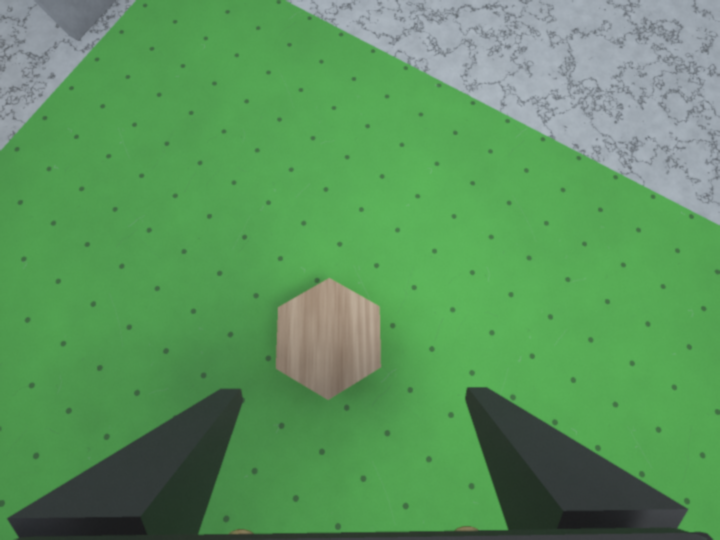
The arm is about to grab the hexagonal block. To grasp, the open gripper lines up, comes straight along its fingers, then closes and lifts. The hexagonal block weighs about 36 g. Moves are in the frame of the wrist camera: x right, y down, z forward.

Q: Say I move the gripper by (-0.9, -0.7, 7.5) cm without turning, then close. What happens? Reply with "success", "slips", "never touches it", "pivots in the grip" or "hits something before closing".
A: success

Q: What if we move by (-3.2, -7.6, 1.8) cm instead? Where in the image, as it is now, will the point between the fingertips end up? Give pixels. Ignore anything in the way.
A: (272, 176)

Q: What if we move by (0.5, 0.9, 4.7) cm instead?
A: (367, 370)

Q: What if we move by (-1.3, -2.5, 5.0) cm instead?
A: (329, 300)

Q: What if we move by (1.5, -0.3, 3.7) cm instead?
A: (390, 352)

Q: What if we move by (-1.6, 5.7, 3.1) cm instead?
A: (319, 495)
